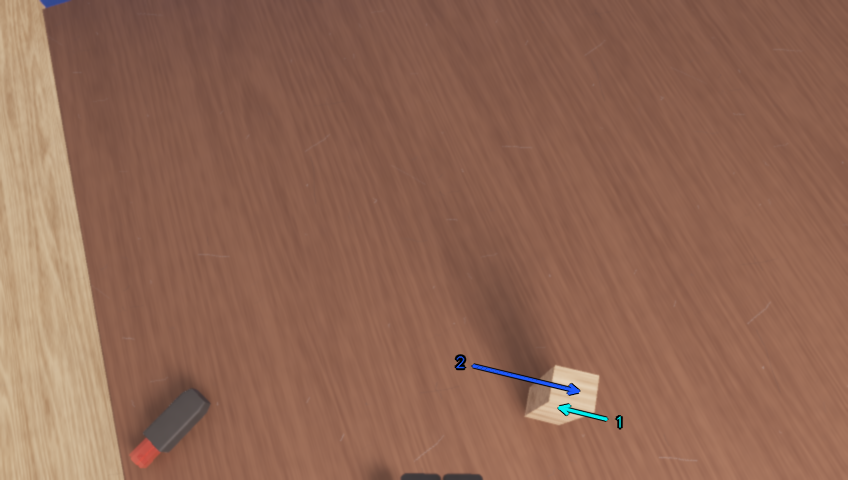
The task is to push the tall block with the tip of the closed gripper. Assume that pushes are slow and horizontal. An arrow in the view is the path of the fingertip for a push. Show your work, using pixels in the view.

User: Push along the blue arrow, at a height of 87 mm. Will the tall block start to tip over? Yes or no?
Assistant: Center of mass: (557, 398)
Path: (473, 366) to (577, 391)
The push is 87 mm up, and the edge of the base is 11 mm past the center of mass.
Tipping takes table friction over about 0.1, and most tables have more.
Answer: Yes
